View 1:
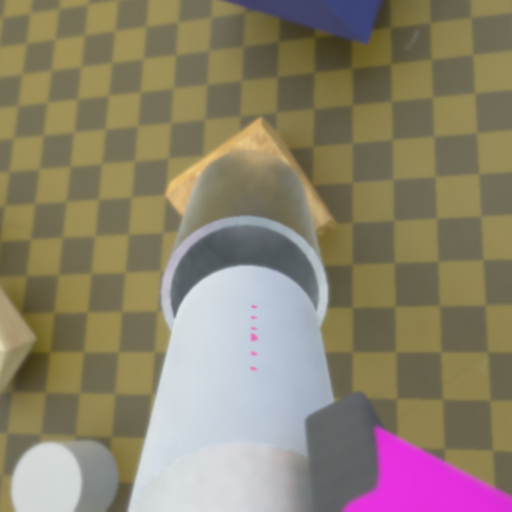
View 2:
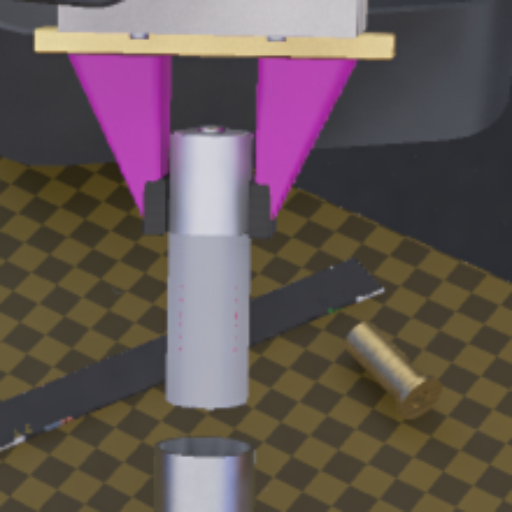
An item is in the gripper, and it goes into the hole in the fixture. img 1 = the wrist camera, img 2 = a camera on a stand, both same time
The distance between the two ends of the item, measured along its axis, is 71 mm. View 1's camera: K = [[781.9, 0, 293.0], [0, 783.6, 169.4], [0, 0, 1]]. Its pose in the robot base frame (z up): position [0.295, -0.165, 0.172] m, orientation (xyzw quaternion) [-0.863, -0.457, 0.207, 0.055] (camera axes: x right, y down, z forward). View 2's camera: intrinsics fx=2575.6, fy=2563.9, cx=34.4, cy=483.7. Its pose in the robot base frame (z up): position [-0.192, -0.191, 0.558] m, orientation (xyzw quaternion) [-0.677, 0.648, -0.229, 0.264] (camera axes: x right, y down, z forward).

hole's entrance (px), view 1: (244, 296)
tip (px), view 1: (247, 333)
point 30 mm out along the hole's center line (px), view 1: (240, 390)
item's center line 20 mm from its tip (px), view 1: (245, 405)
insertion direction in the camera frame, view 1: [-0.04, -0.22, 0.97]
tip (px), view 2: (206, 401)
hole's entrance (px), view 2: (205, 446)
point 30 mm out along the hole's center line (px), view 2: (207, 333)
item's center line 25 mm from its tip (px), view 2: (208, 306)
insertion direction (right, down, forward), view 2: [-0.01, 0.97, 0.23]
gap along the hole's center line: 11.9 mm
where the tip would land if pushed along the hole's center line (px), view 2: (205, 445)
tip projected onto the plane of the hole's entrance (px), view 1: (248, 301)

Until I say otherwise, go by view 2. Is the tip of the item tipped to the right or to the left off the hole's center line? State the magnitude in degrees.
0 degrees

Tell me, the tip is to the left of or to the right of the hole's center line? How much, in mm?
0.2 mm right

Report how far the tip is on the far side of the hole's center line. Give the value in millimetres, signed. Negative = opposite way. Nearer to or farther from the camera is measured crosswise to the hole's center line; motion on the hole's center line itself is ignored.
1.1

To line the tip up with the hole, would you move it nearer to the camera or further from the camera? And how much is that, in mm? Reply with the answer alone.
1.1 mm nearer
